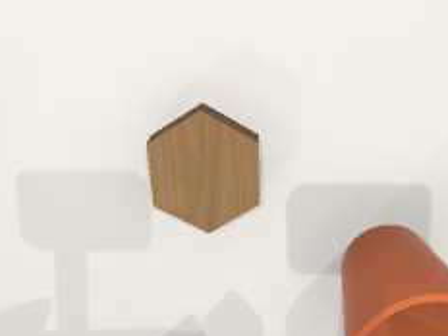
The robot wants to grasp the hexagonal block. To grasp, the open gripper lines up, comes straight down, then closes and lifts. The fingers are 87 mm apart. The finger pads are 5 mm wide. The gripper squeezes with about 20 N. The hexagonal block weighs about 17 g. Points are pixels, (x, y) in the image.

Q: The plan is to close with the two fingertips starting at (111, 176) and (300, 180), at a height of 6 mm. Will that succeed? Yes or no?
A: Yes
